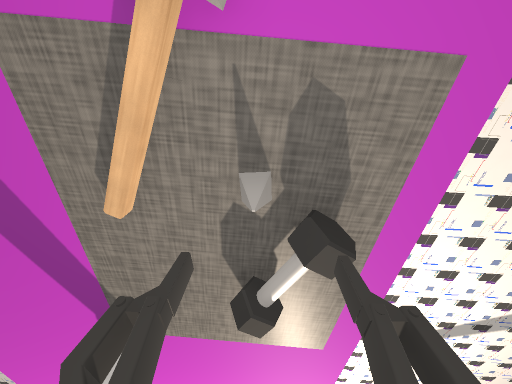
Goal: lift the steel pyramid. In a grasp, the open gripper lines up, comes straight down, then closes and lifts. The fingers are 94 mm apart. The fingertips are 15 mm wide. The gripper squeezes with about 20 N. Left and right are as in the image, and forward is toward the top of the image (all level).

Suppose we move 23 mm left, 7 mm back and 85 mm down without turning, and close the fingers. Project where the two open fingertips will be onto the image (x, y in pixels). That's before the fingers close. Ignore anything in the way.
[199, 203] and [285, 204]

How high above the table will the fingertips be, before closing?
19 mm

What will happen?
It's held firmly, and lifts cleanly.
